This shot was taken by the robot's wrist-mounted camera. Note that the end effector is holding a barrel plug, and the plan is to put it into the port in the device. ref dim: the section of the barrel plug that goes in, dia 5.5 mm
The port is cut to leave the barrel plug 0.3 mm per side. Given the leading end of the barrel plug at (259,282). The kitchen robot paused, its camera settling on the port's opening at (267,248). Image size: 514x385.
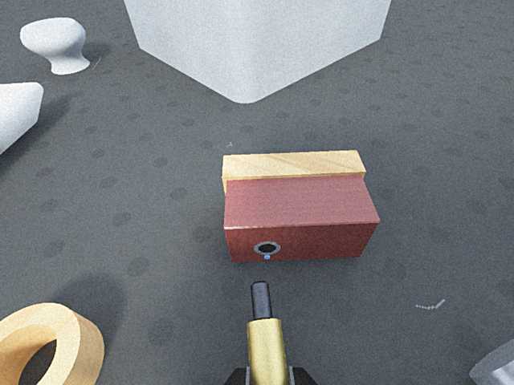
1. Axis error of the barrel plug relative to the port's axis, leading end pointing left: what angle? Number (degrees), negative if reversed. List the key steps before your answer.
Leading end at (259,282)
20 mm back along its center line: (267,359)
If it were straight, that would be at (262,359)
The difference has a component of 5.1 px right
At about 3.87 px/mm, that's 5.1 / 3.87 = 1.3 mm
Its tail end leans asin(1.3 / 20) = 4° that way, so its leading end points left
Answer: +4

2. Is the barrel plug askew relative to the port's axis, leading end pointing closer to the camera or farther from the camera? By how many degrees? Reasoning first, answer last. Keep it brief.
If it were straight, the barrel plug would be seen about 67° from end-on
It's seen about 75° from end-on
Its tail end leans 75 - 67 = 8° farther from the camera, so its leading end points closer to the camera
Answer: 8° closer
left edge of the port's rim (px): (258,248)
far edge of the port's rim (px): (267,252)
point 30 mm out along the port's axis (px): (273,350)
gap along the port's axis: 12.0 mm
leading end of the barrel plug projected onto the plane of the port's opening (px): (257,247)
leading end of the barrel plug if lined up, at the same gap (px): (269,283)
